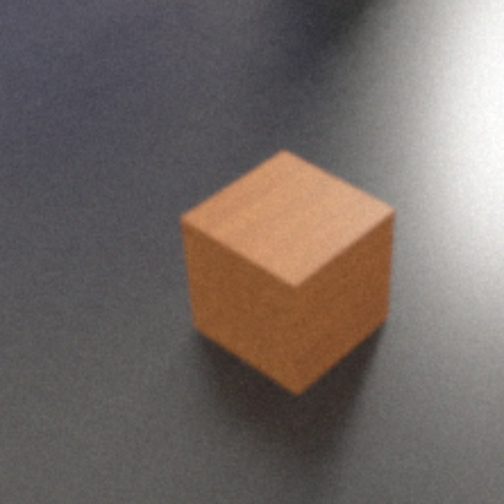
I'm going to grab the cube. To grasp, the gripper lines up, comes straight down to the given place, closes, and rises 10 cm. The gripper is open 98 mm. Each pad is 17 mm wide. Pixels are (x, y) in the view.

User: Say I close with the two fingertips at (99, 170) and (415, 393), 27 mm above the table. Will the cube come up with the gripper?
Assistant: Yes.
